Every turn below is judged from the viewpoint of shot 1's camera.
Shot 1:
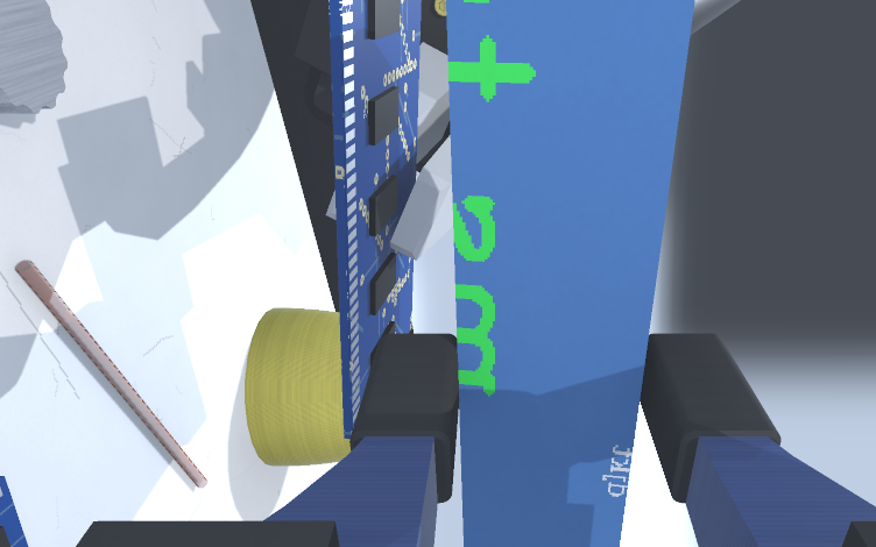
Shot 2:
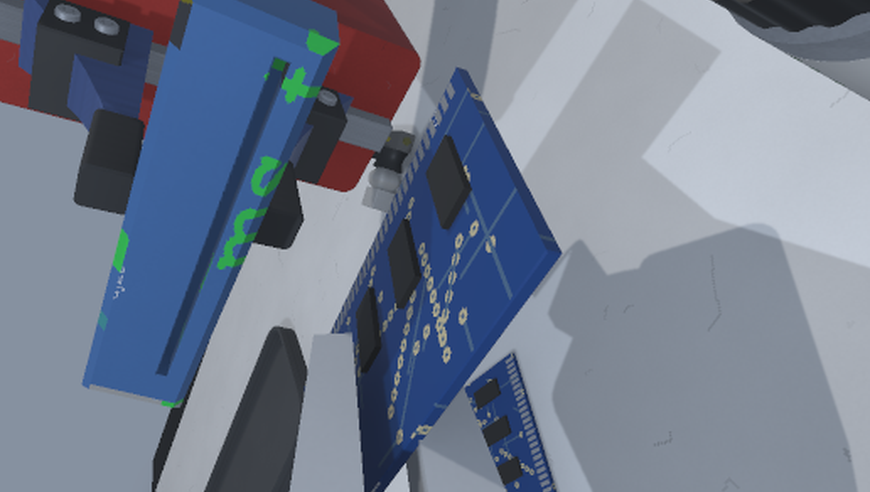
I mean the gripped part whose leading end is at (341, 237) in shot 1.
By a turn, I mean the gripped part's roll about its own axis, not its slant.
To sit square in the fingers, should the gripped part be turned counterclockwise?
No
